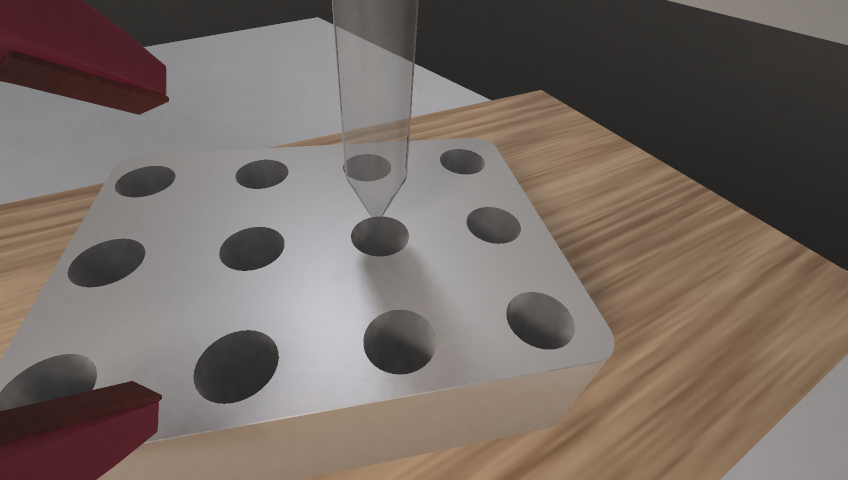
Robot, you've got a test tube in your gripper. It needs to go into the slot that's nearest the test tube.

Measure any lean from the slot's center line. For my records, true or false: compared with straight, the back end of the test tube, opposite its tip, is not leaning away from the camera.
True
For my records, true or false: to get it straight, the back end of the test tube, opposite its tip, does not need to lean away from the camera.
False
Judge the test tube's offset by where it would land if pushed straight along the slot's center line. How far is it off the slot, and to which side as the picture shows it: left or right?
1.4 mm to the left
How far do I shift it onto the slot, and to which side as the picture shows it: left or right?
1.4 mm to the right
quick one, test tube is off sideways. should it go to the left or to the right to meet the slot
to the right
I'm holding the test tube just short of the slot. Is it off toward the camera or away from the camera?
It's off away from the camera.
